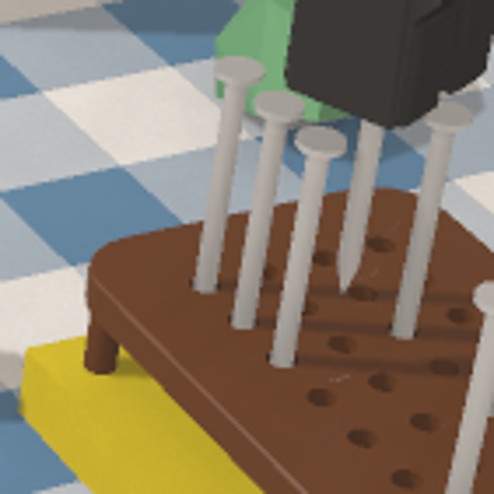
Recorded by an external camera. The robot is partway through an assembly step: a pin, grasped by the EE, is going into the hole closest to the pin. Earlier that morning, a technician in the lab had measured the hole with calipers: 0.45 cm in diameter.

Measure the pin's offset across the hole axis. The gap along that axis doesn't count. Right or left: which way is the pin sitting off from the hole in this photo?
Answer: left

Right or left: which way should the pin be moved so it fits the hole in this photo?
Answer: right

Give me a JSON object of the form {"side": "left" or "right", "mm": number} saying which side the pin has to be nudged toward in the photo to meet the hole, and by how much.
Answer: {"side": "right", "mm": 1.4}

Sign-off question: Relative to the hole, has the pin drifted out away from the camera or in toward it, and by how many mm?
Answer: In toward the camera, 2.9 mm

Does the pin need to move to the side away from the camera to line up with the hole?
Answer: Yes

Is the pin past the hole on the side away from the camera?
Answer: No
